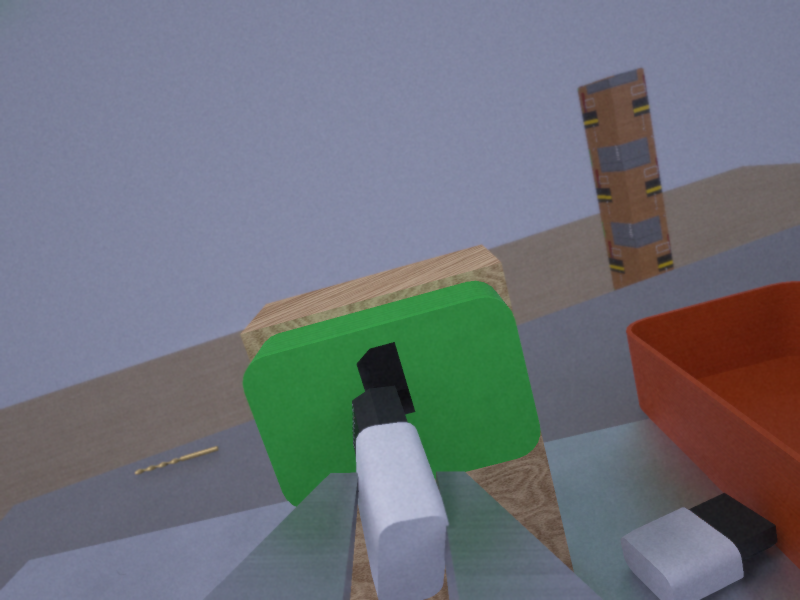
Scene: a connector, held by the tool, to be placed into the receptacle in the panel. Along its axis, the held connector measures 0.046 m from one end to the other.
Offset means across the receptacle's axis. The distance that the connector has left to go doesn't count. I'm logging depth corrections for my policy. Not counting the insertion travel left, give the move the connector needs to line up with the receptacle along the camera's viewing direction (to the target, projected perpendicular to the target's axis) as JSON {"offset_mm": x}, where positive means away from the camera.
{"offset_mm": -9.3}
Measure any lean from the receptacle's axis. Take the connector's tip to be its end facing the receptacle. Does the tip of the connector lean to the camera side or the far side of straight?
It leans to the camera side, by 13.4°.
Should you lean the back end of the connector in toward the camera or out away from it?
toward
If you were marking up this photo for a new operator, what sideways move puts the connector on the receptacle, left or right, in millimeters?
Right, 2.7 mm
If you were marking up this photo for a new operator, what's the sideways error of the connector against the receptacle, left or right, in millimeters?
Left, 2.7 mm
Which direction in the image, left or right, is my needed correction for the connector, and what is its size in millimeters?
Right, 2.7 mm
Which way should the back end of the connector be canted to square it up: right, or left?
It should be canted left.
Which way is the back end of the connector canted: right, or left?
It's canted right.
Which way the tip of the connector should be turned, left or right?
It should be turned to the right.
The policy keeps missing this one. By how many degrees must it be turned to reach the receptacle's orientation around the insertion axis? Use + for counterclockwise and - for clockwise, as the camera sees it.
15.4°
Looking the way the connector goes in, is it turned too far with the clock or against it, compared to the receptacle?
With it
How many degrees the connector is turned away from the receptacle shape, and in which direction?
15.4° clockwise
